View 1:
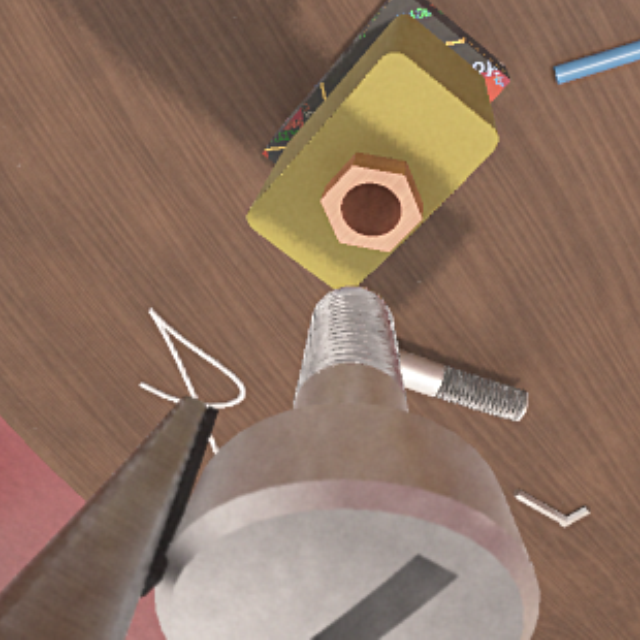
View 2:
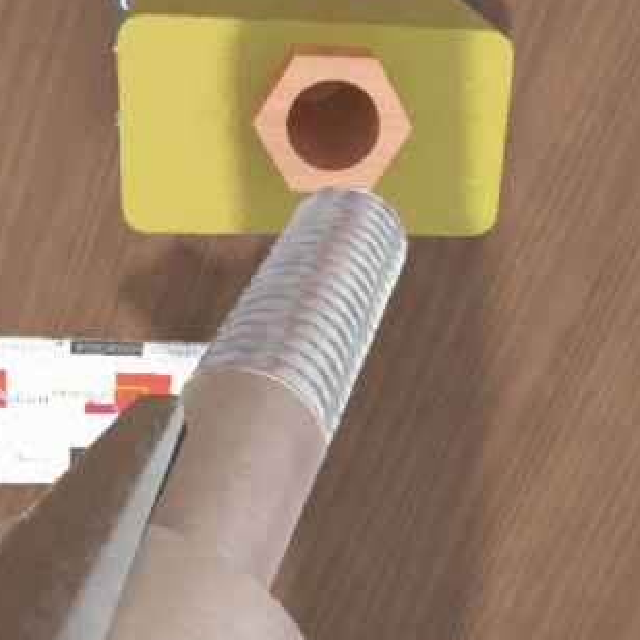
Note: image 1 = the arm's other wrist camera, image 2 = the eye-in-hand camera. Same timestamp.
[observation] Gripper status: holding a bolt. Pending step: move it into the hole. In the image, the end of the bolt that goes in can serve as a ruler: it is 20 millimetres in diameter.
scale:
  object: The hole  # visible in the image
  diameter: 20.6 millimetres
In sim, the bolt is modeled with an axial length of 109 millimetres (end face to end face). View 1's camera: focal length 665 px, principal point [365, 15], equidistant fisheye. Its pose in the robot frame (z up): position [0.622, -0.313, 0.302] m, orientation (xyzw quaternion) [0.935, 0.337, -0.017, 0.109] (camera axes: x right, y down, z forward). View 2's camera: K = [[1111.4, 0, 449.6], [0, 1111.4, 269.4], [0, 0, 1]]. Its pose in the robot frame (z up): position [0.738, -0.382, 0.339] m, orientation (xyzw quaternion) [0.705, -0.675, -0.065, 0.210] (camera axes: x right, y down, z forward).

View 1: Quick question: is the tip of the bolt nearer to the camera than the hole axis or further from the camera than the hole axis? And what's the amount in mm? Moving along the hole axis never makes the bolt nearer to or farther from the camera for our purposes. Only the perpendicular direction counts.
4 mm nearer
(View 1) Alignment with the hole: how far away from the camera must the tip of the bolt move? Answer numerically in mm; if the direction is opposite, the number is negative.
+4
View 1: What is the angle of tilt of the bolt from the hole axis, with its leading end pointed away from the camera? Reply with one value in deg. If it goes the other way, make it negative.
+21
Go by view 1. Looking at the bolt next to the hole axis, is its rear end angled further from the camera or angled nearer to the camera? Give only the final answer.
Nearer
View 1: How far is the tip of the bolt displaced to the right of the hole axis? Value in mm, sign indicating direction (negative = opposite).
+1
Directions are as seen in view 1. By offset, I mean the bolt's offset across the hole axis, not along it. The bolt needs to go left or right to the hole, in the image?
Left
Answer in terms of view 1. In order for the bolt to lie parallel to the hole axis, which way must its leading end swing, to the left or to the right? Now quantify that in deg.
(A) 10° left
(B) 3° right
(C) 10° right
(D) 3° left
B
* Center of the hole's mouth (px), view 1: [371, 210]
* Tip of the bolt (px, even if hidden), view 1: [352, 321]
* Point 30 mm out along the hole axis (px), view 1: [361, 256]
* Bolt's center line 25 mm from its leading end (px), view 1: [351, 356]
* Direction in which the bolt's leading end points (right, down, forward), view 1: [-0.01, 0.15, 0.99]
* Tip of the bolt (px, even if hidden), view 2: [349, 237]
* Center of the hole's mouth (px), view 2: [333, 125]
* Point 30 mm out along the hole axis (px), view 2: [348, 167]
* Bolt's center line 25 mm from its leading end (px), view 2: [309, 314]
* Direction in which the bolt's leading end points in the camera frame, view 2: [0.15, -0.47, 0.87]
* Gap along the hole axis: 67 mm
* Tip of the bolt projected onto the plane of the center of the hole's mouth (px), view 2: [316, 127]
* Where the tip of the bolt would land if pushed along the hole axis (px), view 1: [377, 201]
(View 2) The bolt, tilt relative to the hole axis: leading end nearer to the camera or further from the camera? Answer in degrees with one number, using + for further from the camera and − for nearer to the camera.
0
